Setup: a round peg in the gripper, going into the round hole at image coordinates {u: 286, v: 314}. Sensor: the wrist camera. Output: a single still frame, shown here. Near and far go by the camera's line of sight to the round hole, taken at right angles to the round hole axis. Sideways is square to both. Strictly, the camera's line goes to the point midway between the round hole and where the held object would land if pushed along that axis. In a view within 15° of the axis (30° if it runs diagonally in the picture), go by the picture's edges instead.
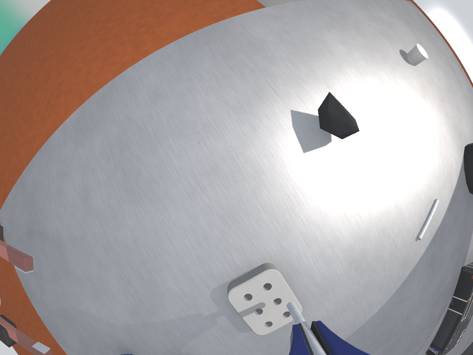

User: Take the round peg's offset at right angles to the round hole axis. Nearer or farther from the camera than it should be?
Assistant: nearer
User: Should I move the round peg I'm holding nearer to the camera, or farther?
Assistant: I should move it farther.
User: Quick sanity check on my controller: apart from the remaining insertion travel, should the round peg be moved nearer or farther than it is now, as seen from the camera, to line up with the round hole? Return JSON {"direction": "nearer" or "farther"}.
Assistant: {"direction": "farther"}
